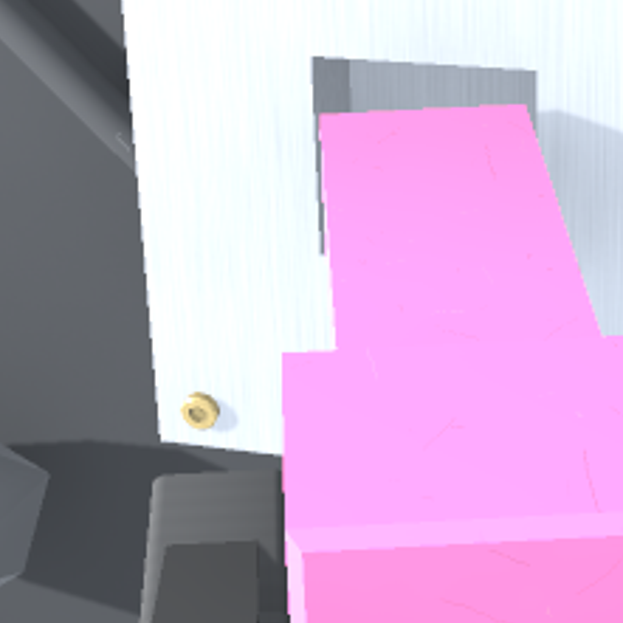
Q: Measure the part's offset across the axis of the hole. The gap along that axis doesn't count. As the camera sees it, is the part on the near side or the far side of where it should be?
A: the far side

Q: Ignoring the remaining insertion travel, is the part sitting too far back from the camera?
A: Yes.

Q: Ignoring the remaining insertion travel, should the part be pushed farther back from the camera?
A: No.

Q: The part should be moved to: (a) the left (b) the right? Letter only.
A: a

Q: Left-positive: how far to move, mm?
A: 1.1 mm

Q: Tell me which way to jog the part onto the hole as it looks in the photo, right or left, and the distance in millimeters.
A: Left, 1.1 millimeters

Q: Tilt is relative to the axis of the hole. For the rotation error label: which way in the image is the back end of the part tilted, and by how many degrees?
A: Right, 15°

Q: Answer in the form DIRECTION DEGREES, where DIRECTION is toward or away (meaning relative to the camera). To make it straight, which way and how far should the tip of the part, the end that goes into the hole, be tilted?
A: toward 6

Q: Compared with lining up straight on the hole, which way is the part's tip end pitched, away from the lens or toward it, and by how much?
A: Away from the lens, 6°
